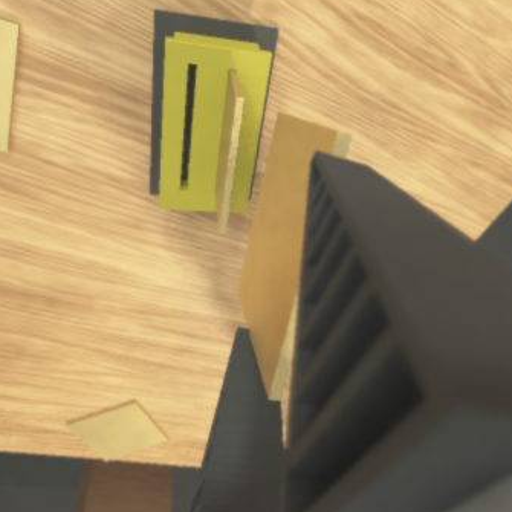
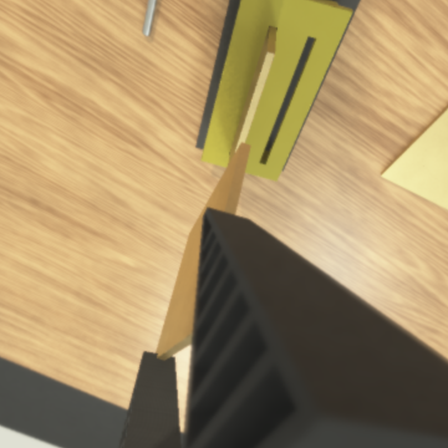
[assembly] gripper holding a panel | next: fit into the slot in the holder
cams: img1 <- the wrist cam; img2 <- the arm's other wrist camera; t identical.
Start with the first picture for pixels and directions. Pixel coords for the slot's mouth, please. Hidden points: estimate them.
(187, 132)

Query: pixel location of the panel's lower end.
(260, 205)

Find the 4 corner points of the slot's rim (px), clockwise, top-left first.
(188, 63), (197, 64), (187, 190), (179, 190)

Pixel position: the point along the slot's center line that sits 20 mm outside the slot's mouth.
(187, 151)

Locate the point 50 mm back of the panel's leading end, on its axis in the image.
(296, 259)

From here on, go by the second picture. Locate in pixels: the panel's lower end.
(213, 198)

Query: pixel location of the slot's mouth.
(284, 108)

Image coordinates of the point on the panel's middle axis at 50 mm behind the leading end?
(181, 321)

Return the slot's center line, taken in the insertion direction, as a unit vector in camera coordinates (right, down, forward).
[0.19, -0.69, 0.70]

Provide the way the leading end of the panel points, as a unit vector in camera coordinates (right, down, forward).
[0.24, -0.87, 0.43]

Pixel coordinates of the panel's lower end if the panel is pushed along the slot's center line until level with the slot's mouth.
(233, 113)

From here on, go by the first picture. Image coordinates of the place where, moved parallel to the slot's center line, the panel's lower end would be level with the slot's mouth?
(240, 118)

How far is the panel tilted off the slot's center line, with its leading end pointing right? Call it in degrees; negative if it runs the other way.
-4

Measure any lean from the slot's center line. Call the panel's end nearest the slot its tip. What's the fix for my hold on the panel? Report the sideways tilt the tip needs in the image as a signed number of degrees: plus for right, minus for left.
4°

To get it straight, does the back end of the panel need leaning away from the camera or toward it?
Away from the camera

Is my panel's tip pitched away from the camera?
Yes.

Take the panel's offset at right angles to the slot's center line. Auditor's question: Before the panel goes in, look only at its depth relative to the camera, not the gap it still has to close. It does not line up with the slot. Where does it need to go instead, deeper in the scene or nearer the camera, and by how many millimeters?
Deeper in the scene, 4.6 mm

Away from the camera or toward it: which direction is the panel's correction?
Away from the camera.

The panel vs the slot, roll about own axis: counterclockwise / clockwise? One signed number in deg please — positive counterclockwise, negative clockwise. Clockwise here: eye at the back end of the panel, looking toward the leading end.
-7

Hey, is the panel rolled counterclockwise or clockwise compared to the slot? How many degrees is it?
clockwise, 7°
